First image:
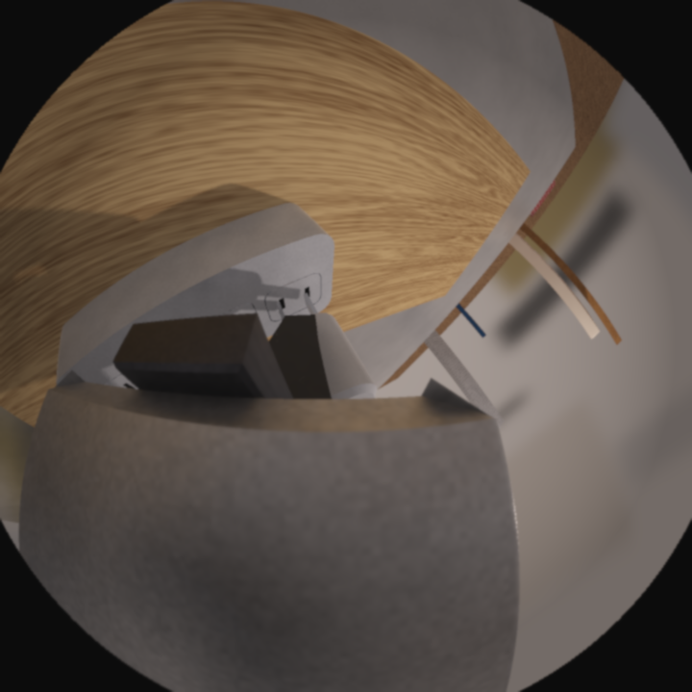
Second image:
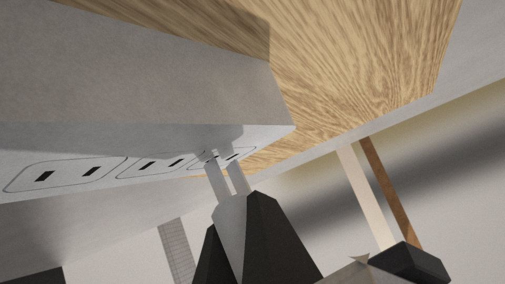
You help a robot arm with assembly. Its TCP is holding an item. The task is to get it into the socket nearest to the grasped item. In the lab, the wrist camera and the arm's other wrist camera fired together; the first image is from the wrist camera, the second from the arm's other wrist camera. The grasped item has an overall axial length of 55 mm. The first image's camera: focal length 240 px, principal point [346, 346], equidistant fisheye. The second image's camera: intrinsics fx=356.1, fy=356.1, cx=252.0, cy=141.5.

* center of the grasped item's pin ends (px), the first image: [292, 302]
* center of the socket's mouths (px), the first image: [294, 298]
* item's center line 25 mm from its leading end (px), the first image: [310, 342]
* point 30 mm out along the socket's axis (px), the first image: [328, 349]
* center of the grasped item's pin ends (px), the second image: [220, 162]
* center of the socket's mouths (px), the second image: [222, 158]
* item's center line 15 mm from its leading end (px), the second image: [234, 193]
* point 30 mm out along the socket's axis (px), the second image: [247, 226]
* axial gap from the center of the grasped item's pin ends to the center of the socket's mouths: 2 mm
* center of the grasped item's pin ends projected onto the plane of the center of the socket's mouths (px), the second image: [218, 158]
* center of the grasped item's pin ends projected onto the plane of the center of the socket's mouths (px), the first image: [291, 300]
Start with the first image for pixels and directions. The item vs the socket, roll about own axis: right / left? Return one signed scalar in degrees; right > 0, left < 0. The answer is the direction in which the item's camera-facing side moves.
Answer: 0
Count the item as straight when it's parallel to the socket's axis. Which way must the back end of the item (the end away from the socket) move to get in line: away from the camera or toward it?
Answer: Away from the camera
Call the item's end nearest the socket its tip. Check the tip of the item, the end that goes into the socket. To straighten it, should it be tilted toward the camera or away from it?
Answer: Toward the camera
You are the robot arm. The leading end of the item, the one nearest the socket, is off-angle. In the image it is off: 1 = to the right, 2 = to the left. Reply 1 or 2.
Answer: 1
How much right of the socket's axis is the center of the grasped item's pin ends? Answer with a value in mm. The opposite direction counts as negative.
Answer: -2
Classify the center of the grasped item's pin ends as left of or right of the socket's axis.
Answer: left
